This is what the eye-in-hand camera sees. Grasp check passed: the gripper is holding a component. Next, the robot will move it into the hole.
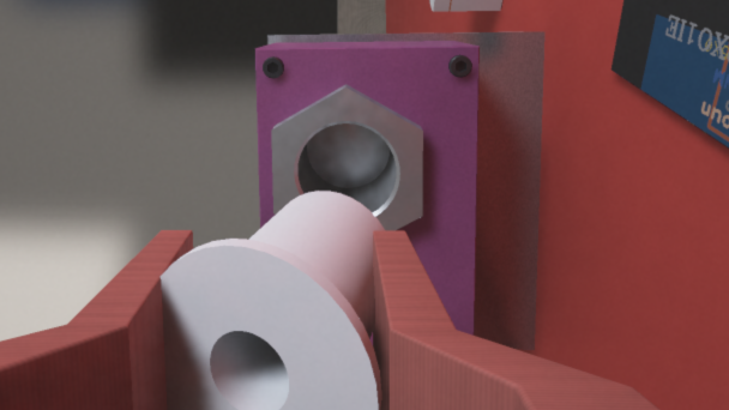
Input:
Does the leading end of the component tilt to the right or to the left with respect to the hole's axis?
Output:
Right

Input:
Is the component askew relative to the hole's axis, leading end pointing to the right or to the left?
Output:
Right

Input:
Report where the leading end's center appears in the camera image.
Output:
x=329, y=253

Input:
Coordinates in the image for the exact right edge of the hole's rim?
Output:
x=396, y=178

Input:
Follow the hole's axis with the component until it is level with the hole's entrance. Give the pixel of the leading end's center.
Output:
x=338, y=176

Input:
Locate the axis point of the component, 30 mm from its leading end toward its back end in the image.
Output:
x=258, y=358

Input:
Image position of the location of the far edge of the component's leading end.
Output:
x=325, y=313

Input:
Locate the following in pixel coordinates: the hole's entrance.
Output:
x=346, y=173

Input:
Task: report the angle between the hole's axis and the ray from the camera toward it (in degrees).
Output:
18°

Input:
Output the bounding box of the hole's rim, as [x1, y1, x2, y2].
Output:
[297, 124, 396, 220]

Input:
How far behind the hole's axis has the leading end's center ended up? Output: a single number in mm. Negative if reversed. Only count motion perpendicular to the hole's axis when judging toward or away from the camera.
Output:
+1

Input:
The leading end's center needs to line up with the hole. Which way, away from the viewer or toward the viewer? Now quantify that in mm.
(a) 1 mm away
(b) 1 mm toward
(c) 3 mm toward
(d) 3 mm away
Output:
b

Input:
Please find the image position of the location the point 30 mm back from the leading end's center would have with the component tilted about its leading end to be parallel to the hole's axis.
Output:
x=316, y=368
